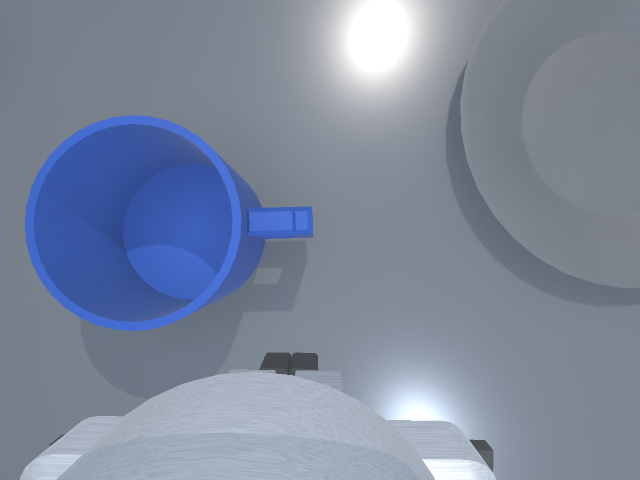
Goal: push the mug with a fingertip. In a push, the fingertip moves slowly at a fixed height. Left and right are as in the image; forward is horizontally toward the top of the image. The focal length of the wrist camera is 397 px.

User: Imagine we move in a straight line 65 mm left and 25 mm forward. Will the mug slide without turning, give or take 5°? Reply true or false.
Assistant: false
